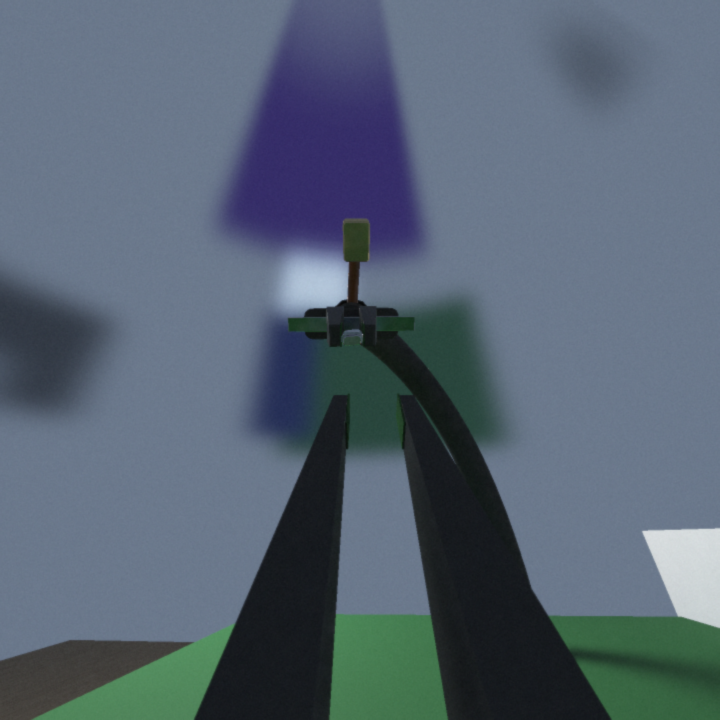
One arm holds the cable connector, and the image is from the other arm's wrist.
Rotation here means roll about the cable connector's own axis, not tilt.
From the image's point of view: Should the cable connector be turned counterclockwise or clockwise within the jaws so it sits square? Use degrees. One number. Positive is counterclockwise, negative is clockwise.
-6
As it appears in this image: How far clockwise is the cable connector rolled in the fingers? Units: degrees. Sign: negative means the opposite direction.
-6
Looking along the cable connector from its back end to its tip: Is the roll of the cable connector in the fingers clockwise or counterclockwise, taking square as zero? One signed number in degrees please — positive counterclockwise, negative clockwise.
-6
